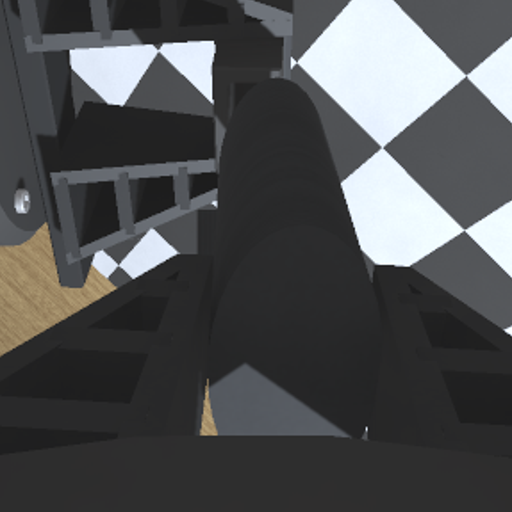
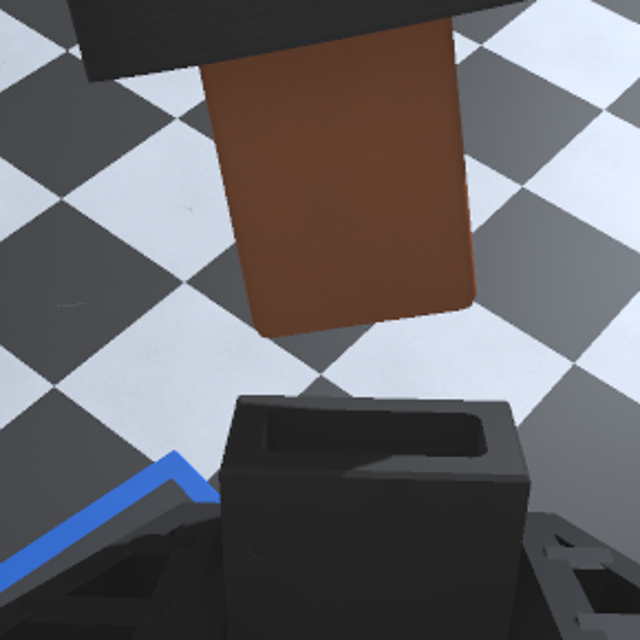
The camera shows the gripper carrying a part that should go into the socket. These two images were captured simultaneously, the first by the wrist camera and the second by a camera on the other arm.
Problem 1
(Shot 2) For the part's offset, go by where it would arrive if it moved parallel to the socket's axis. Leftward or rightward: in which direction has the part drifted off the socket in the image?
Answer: Leftward
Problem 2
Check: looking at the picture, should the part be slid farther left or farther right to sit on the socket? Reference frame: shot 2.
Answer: Farther right
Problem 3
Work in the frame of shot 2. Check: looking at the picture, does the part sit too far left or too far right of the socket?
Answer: Too far left
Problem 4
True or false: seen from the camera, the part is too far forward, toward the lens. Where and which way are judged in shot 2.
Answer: False
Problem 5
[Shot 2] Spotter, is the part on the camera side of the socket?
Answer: No
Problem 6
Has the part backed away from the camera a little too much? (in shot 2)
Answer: Yes
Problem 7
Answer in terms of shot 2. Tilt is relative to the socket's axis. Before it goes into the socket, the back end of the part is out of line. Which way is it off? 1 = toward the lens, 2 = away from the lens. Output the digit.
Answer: 2
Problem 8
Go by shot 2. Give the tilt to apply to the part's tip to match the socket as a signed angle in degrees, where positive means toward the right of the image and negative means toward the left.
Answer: -11°
